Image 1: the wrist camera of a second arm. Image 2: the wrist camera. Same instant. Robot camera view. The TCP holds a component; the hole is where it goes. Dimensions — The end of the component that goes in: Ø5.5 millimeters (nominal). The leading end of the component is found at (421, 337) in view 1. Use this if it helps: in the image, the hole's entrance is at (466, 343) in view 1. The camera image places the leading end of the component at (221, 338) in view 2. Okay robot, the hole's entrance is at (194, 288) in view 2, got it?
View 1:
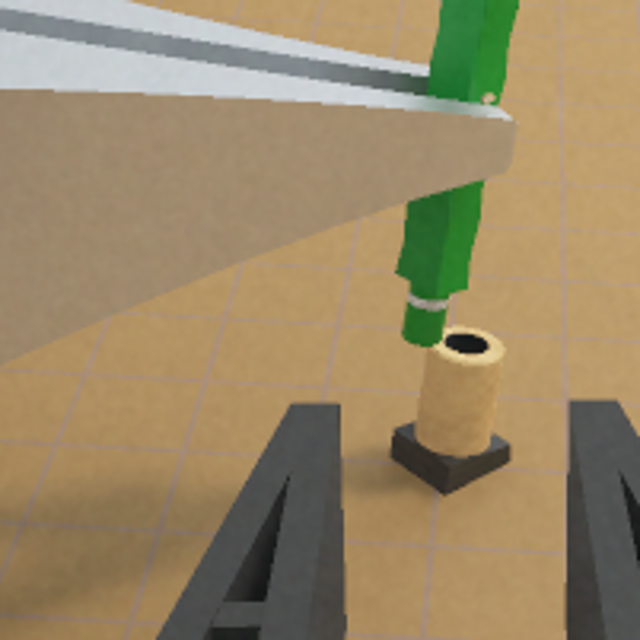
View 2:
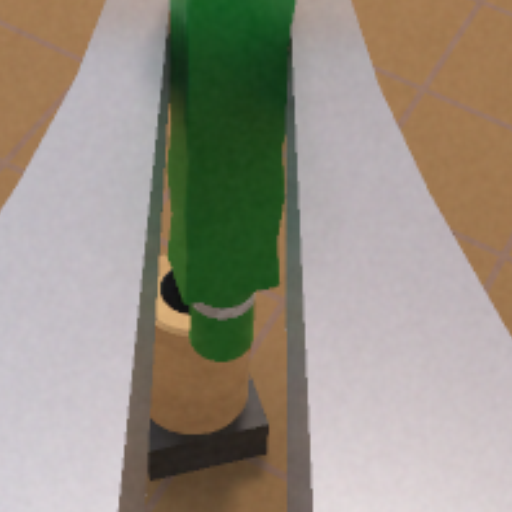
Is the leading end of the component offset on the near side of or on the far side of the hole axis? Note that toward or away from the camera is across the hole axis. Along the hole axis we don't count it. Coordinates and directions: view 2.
near side
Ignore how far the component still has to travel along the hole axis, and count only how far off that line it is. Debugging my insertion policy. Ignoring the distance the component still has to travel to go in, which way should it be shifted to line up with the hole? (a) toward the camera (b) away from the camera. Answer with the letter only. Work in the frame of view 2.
b
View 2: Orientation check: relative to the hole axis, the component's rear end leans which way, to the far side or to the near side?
far side
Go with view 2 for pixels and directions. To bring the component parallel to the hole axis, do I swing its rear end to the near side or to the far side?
near side
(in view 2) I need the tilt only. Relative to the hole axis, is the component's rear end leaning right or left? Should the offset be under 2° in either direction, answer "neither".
neither
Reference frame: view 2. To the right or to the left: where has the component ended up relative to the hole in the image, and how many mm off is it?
To the right, 2 mm
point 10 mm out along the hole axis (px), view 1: (476, 277)
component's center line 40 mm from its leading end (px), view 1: (471, 50)
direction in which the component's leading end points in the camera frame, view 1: [-0.17, 0.92, 0.35]
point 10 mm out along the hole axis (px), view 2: (195, 210)
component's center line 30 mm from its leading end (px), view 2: (228, 61)
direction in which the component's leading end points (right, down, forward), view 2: [-0.04, 0.79, 0.61]
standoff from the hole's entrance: 3 mm
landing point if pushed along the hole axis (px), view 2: (220, 362)
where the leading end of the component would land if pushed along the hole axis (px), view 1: (418, 358)
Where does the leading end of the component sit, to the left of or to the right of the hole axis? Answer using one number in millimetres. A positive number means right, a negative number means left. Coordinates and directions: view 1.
-6
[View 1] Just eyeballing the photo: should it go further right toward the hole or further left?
It should go further right.
